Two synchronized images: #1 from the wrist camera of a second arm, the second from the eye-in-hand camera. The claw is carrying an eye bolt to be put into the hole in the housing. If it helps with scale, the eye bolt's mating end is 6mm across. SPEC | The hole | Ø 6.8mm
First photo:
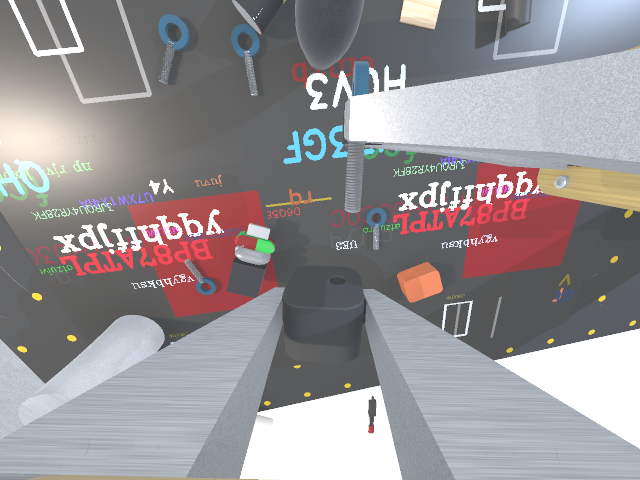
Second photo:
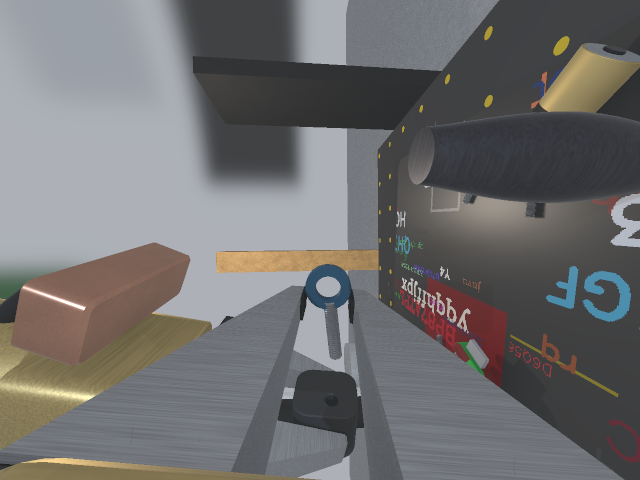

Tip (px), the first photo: (352, 209)
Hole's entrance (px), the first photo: (337, 279)
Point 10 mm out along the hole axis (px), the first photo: (338, 257)
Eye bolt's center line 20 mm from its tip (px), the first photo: (355, 152)
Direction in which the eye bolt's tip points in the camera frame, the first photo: [0.00, 0.87, 0.49]
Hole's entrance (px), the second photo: (331, 399)
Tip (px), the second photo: (335, 355)
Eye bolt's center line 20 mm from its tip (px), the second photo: (331, 316)
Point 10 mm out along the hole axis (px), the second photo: (333, 383)
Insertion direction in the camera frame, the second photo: [-0.05, 0.97, 0.22]
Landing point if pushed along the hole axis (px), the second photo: (332, 407)
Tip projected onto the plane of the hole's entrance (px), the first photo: (348, 279)
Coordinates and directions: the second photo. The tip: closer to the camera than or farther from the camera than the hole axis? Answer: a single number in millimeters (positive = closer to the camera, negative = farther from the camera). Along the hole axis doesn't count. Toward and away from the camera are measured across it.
5
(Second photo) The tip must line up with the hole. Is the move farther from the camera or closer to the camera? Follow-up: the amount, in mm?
5 mm farther
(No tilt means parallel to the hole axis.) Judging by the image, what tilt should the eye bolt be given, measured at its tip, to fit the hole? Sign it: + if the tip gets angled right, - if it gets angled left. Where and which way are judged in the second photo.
-9.0°
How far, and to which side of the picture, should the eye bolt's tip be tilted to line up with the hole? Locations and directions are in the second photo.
9.0° to the left
